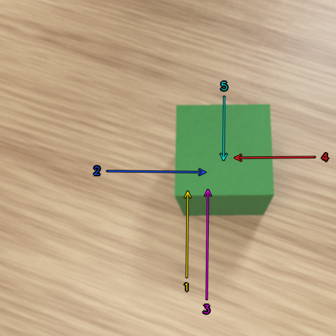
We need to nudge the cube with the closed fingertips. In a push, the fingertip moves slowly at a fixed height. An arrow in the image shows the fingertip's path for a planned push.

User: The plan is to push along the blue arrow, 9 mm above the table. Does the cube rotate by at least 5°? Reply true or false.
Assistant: false

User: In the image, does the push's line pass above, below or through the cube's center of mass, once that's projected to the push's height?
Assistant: Through it

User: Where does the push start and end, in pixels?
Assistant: From [107, 171] to [205, 172]
